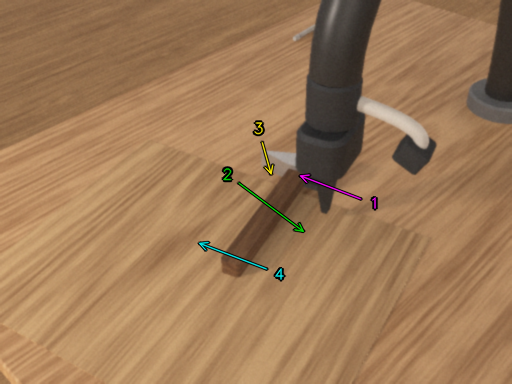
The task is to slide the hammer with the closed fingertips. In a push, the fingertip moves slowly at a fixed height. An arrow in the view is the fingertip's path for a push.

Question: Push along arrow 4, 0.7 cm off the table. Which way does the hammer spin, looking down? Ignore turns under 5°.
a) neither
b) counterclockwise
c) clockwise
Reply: c
